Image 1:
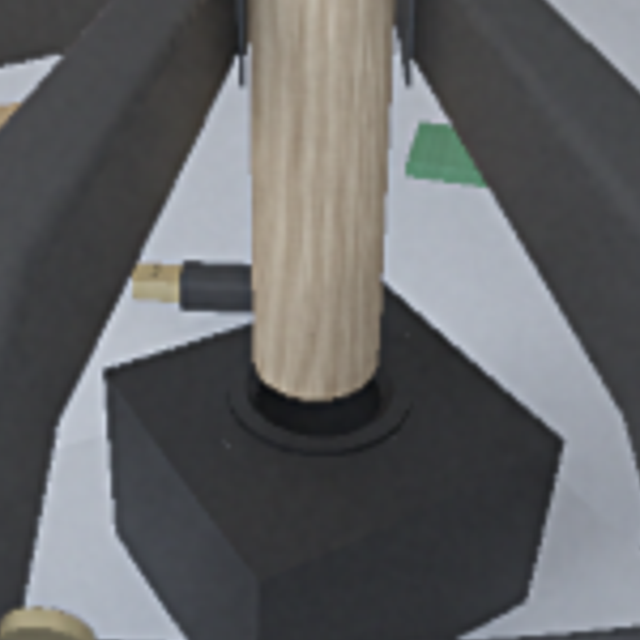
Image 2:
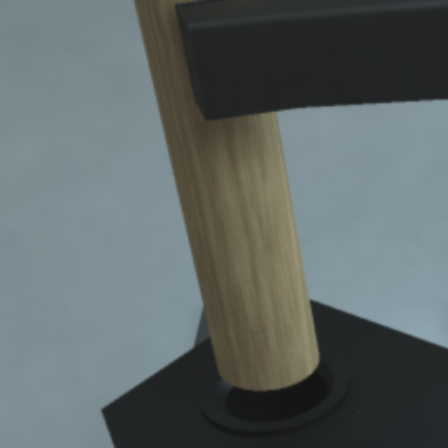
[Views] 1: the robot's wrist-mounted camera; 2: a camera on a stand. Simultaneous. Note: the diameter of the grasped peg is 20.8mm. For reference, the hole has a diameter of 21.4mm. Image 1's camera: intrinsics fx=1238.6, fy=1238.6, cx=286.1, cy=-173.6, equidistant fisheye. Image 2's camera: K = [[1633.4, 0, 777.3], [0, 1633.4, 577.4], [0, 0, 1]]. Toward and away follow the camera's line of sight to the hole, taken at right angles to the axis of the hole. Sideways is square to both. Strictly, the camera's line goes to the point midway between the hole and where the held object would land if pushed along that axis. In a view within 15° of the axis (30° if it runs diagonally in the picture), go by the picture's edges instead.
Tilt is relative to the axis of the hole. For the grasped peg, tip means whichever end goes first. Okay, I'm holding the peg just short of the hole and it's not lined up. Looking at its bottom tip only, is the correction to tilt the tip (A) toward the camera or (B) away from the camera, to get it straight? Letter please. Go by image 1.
A

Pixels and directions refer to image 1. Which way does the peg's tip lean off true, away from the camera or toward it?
Away

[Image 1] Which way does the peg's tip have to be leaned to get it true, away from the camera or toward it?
Toward

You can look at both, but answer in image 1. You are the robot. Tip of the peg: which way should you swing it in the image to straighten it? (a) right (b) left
b

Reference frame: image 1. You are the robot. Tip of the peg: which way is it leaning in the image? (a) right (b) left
a

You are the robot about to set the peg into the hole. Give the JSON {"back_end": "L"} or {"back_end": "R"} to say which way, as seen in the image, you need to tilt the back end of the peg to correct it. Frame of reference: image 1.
{"back_end": "R"}
